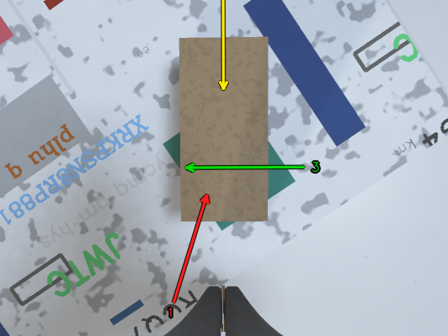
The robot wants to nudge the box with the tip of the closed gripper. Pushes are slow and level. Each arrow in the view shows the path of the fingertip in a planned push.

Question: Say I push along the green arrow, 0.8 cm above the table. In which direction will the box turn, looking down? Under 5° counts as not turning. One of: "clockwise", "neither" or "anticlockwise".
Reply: clockwise

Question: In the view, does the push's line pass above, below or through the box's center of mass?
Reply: Below it

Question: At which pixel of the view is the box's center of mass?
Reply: (223, 135)

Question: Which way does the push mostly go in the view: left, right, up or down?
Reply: left
